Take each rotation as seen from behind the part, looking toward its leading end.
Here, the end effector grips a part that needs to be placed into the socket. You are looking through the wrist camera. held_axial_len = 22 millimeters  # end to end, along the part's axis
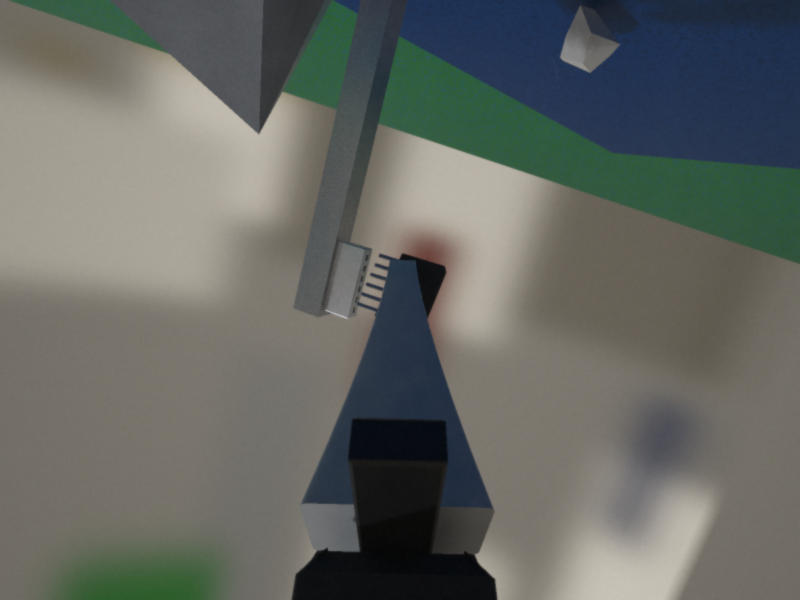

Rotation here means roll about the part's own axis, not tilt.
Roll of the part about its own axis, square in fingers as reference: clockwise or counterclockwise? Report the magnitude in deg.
counterclockwise, 28°
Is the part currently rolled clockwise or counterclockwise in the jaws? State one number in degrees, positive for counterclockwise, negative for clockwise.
28
